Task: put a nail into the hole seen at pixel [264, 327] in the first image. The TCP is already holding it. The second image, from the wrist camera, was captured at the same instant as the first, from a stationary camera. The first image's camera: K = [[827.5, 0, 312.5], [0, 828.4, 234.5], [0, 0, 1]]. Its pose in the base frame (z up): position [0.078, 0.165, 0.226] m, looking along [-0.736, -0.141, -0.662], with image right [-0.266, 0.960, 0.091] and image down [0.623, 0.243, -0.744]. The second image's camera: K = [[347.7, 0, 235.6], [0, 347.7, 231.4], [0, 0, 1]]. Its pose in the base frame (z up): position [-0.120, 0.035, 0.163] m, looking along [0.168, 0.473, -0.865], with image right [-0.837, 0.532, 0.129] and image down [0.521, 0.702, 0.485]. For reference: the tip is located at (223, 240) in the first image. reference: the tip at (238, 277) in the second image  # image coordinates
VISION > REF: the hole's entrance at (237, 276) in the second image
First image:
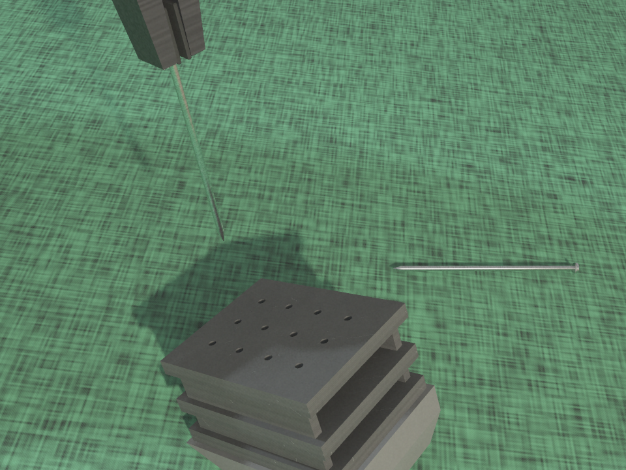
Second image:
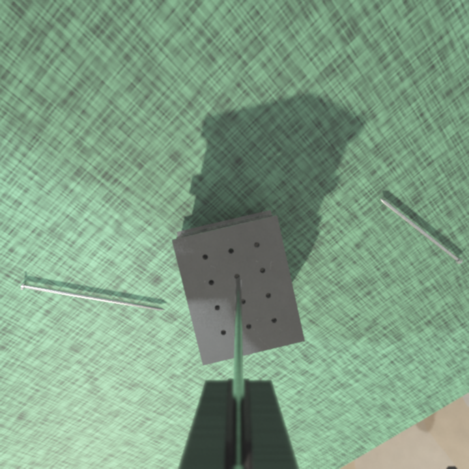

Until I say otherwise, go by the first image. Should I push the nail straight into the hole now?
Not yet. Swing the nail's rear end 3 degrees left and 12 degrees farther from the camera, pivoting on its tip. Shift the nail 3.0 mm right and 4.9 mm closer to the camera. Then guide it straight in.
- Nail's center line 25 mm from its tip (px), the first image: (202, 168)
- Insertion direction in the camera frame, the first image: [0.26, 0.87, 0.42]
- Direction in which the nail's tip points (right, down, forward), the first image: [0.16, 0.79, 0.59]
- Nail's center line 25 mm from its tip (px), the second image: (238, 311)
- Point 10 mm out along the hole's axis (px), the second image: (237, 281)
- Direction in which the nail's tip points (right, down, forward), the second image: [0.01, -0.27, 0.96]
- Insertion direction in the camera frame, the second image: [-0.04, -0.07, 1.00]
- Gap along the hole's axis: 29.3 mm
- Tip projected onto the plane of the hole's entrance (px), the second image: (235, 263)
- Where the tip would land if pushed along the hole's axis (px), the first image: (252, 323)
